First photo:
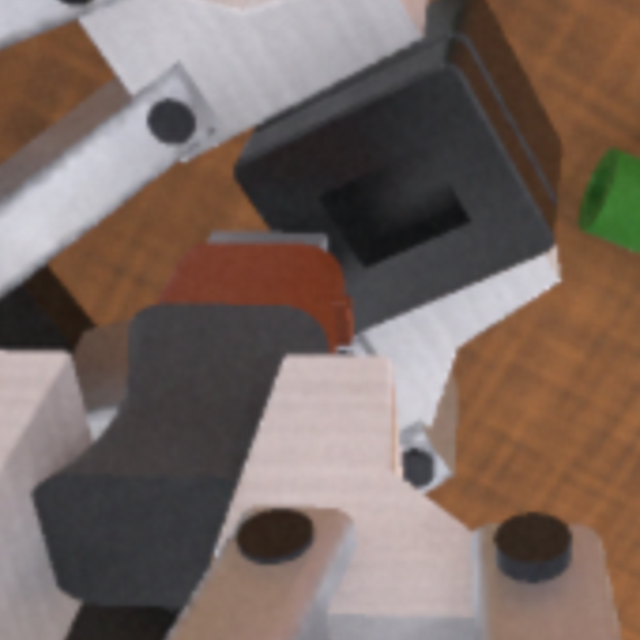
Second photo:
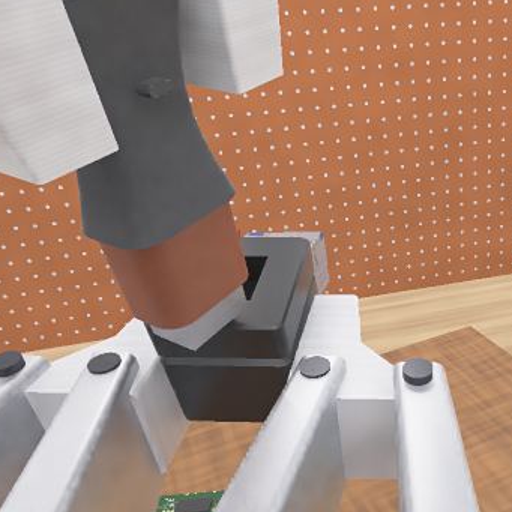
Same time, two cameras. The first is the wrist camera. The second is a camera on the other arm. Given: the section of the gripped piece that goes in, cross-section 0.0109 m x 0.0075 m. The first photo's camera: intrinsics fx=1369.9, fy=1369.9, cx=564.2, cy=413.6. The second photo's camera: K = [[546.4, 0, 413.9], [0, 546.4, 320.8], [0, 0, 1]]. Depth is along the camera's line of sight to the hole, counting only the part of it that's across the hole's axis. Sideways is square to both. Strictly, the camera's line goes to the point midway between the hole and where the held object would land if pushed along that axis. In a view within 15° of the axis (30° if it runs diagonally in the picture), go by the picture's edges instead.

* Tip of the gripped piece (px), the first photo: [275, 265]
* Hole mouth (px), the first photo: [394, 209]
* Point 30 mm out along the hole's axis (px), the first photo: [342, 385]
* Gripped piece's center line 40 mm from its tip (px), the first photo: [162, 526]
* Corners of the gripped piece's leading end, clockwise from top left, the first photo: [216, 231], [324, 232], [332, 298], [227, 297]
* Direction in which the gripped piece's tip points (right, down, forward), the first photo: [0.03, -0.56, 0.83]
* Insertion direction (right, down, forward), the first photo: [0.03, -0.58, 0.82]
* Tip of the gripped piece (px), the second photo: [202, 321]
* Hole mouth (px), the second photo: [233, 276]
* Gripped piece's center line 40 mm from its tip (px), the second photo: [90, 6]
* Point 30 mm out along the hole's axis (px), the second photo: [180, 87]
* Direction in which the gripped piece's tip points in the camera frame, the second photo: [0.02, 0.76, 0.65]
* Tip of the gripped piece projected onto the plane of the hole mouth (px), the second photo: [205, 329]
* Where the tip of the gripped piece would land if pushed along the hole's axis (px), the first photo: [278, 257]
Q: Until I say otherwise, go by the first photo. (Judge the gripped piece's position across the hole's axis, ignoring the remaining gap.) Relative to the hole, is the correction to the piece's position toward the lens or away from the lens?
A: Toward the lens
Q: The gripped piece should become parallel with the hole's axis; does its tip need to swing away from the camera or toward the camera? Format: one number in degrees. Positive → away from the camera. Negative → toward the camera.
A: -1
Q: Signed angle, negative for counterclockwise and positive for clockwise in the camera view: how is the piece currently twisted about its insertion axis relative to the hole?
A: 26°
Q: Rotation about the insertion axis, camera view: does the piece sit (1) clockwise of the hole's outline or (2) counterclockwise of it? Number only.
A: 1
